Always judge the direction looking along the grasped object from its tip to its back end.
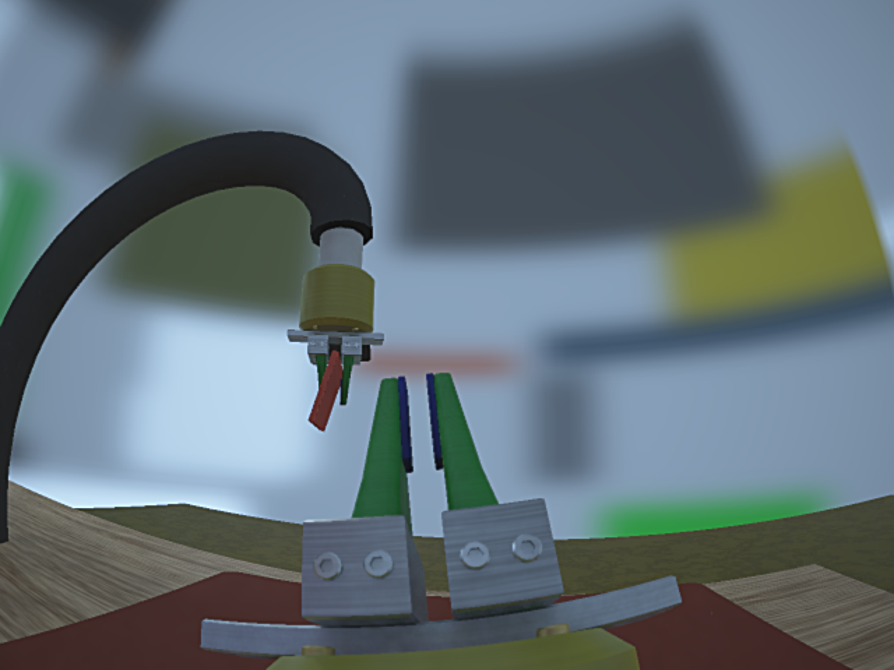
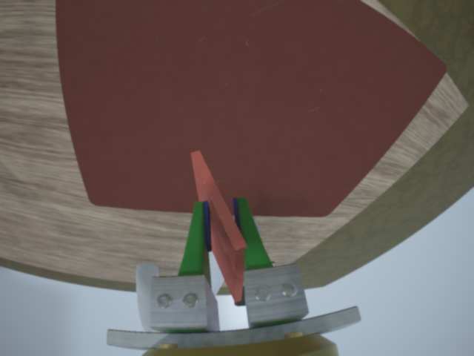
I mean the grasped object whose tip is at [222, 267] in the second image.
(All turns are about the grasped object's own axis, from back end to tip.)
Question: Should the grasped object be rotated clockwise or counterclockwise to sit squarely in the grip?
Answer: Counterclockwise
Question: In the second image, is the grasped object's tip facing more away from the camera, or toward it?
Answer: Away
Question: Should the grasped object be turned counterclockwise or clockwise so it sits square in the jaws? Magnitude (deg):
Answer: Counterclockwise, 18 degrees
